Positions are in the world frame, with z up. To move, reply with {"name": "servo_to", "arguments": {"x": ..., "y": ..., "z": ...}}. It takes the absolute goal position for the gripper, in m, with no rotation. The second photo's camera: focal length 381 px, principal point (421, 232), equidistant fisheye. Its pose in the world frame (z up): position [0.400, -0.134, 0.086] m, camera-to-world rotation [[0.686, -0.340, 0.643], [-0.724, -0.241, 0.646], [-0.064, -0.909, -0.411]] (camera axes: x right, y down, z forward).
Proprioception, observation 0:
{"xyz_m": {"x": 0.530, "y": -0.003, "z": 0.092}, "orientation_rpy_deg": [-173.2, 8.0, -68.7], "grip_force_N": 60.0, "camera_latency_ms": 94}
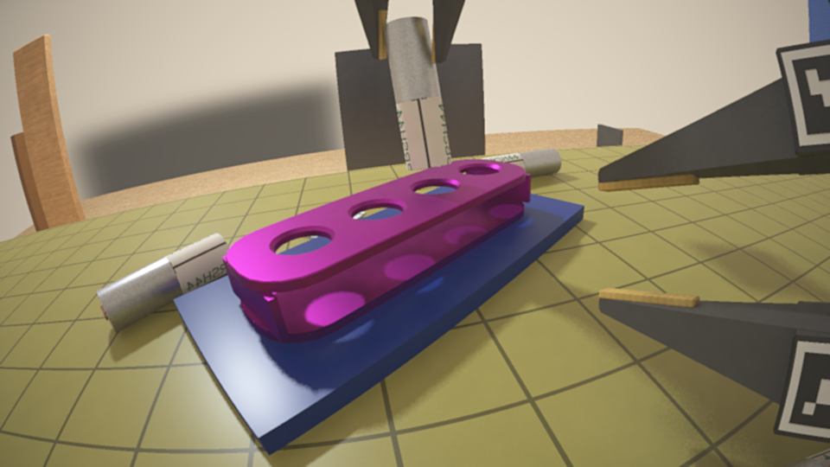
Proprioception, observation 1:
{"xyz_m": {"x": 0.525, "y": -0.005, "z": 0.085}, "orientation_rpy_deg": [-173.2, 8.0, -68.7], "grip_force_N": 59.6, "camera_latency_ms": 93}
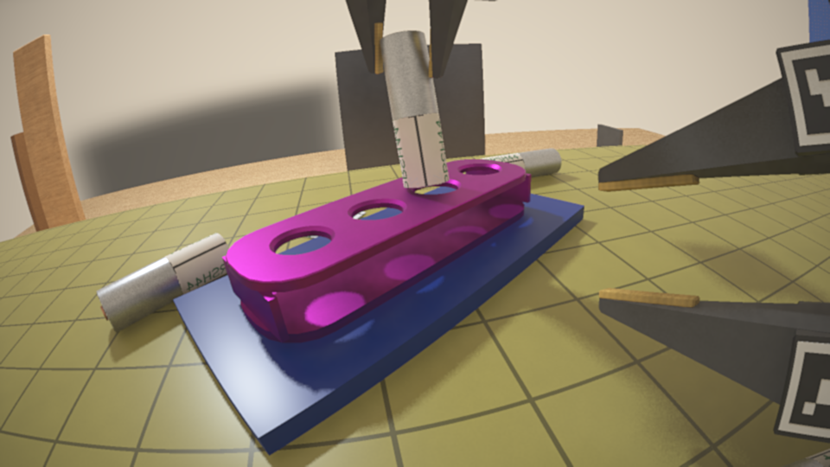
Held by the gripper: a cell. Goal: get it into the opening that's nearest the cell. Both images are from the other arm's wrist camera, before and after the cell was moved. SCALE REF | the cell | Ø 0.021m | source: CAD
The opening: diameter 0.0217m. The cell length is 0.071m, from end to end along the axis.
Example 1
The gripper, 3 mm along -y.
{"name": "servo_to", "arguments": {"x": 0.525, "y": -0.008, "z": 0.085}}
